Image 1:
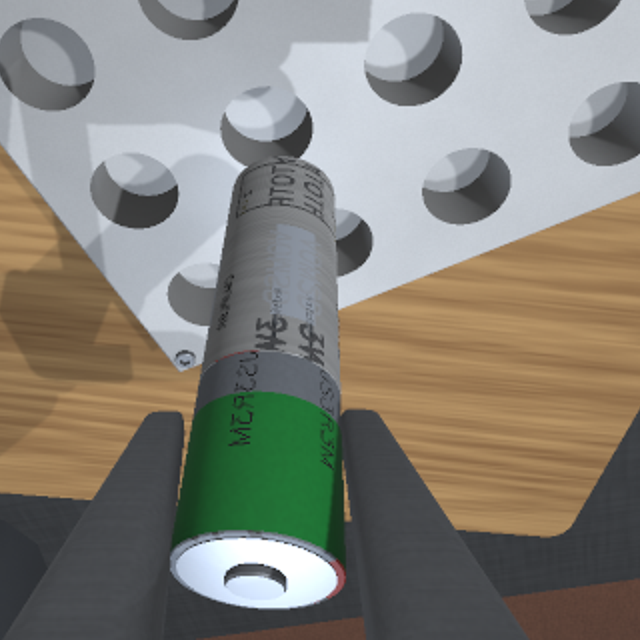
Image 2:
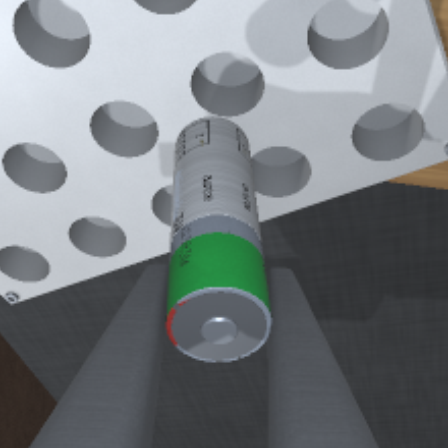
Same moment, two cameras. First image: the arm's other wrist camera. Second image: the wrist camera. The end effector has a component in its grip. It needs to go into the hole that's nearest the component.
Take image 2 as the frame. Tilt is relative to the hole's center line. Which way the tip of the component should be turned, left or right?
It should be turned to the right.

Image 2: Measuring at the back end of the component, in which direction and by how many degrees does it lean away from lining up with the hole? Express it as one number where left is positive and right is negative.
-3.9°

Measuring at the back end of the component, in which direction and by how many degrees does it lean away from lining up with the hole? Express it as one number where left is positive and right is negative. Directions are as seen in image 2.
-3.9°

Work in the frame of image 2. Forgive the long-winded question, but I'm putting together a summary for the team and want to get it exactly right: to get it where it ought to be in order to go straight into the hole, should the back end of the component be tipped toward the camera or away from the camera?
Away

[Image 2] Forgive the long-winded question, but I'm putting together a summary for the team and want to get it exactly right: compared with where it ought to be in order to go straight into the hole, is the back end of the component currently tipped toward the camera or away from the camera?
Toward

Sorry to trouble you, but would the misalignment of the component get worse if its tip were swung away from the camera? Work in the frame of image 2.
Yes

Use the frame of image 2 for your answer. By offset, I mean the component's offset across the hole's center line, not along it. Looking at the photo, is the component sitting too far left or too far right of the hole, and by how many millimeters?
Too far left, 3.0 mm
